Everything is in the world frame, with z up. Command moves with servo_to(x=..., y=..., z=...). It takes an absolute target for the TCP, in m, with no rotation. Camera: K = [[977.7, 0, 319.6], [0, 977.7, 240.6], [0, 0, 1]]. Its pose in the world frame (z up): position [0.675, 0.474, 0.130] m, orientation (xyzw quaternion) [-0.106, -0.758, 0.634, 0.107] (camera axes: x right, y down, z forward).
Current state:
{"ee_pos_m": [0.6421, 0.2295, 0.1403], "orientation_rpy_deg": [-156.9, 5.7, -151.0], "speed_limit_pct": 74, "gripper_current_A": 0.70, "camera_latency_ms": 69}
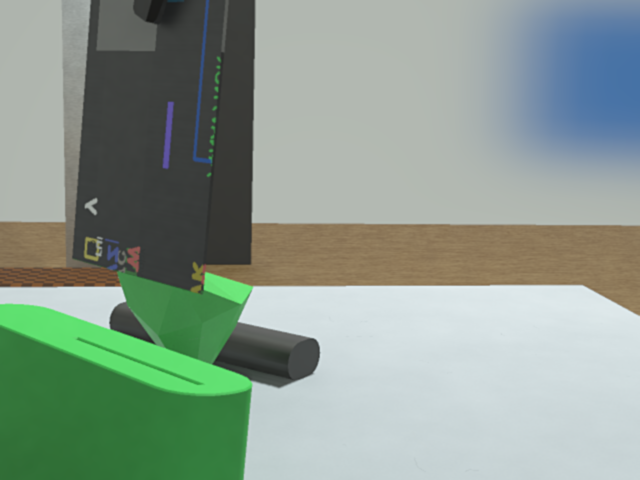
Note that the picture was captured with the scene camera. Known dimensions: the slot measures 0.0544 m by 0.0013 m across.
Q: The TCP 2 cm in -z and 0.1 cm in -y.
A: servo_to(x=0.6421, y=0.2285, z=0.1203)
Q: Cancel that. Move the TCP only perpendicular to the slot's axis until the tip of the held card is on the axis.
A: servo_to(x=0.6396, y=0.2236, z=0.1398)
